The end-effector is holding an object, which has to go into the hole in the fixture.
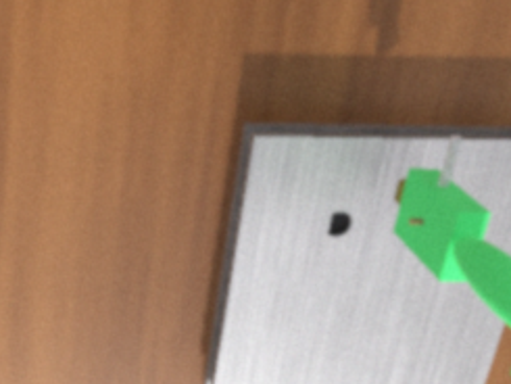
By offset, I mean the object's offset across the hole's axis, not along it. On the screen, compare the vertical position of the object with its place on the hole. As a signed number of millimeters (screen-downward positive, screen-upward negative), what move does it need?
+8 mm
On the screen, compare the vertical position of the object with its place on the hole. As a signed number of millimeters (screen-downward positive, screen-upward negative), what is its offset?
-8 mm
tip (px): (403, 189)
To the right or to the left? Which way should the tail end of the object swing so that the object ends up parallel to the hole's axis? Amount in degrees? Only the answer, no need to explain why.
0°
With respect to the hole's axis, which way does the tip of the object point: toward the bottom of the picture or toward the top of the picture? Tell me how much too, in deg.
0°
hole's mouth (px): (338, 224)
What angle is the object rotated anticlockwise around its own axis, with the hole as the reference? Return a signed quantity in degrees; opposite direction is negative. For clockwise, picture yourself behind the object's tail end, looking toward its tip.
0
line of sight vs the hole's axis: 29°
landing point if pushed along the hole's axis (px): (390, 177)
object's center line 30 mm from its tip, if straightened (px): (488, 271)
